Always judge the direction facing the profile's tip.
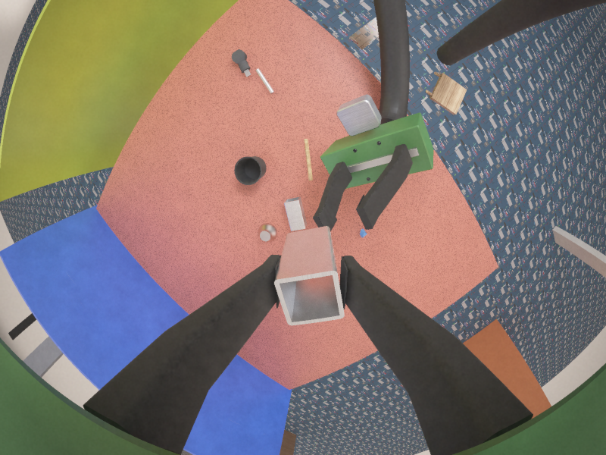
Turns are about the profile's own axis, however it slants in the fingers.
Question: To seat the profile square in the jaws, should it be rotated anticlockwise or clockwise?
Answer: Anticlockwise
